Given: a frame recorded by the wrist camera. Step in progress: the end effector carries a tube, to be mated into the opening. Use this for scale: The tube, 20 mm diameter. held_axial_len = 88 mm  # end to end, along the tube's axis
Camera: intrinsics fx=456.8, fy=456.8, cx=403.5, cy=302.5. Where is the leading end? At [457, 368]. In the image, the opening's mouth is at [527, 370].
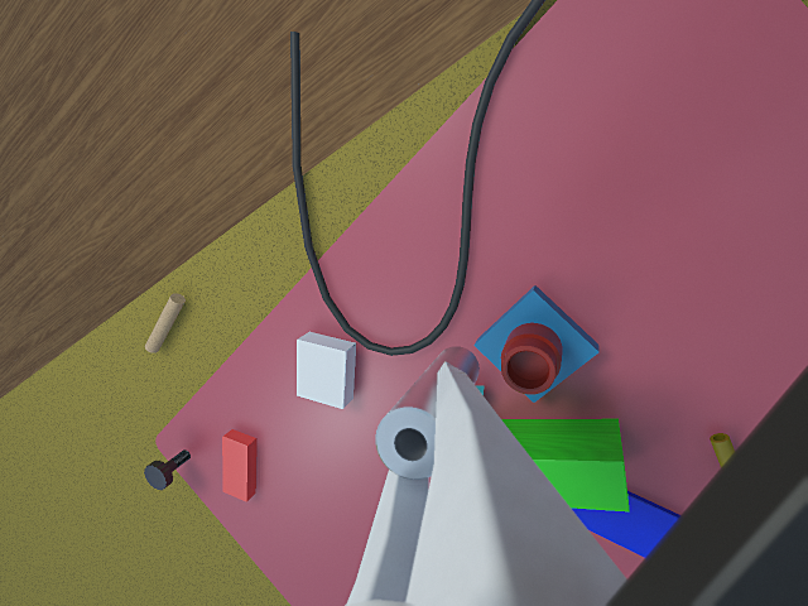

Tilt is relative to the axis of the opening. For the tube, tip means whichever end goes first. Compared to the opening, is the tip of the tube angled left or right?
Left.

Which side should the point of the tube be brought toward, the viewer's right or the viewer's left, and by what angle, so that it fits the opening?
The viewer's right, 2°

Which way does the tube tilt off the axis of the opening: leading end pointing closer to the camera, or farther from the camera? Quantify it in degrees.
farther, 13°

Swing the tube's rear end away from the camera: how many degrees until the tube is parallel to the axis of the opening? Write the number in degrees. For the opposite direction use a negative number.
13

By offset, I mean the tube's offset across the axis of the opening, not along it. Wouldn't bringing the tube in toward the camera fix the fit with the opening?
No

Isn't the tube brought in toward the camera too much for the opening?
Yes

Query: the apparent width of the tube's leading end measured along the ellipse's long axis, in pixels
45 px

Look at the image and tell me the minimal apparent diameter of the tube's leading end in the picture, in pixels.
42 px

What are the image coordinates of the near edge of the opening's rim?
[535, 353]

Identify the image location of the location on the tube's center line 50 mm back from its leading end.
[436, 401]

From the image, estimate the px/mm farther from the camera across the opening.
1.8

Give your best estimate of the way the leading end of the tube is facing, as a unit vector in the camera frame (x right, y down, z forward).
[0.25, -0.09, 0.96]

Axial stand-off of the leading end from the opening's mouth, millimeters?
33 mm

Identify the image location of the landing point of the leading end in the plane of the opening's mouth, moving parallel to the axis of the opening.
[472, 342]

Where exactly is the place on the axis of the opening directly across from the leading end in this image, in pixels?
[519, 402]

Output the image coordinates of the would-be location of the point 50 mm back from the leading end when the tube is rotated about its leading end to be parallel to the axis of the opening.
[422, 426]
